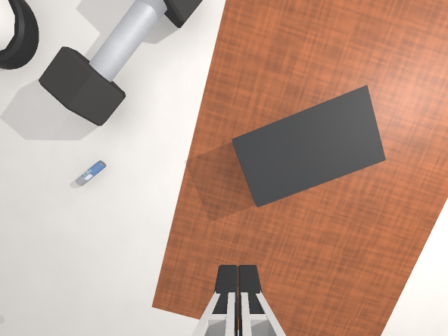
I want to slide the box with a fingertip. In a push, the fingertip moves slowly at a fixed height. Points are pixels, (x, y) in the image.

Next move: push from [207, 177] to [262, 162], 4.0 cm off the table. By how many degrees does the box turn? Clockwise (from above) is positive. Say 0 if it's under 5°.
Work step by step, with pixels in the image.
In the image, it goes mostly right.
The center of mass is at [302, 151]. Projected to the push's height, it's at [306, 150].
The push's line passes through the center of mass.
Pushing right, through the center of mass, slides it with almost no turn.
Answer: 0
